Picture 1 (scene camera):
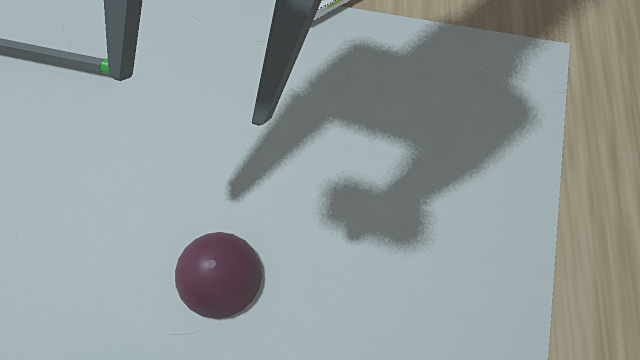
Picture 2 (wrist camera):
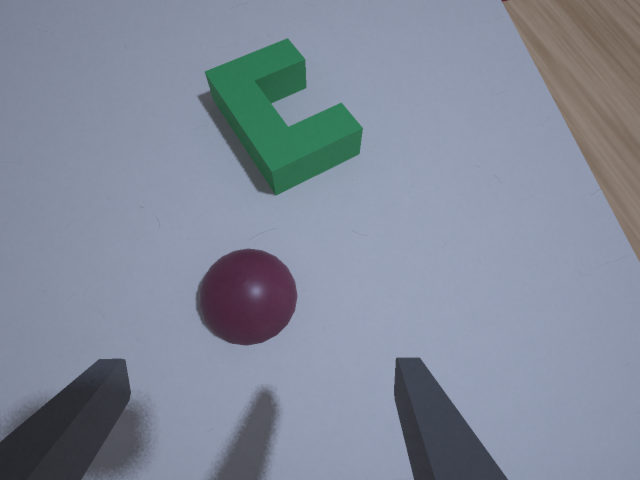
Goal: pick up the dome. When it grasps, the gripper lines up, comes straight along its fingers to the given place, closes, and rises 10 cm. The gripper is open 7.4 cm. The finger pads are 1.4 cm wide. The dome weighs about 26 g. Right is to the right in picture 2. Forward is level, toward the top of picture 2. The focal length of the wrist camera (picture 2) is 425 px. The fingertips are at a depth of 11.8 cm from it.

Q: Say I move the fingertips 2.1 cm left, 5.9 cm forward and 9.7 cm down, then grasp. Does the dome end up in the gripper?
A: Yes

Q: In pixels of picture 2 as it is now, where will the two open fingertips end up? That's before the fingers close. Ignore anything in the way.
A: [183, 293] and [319, 292]
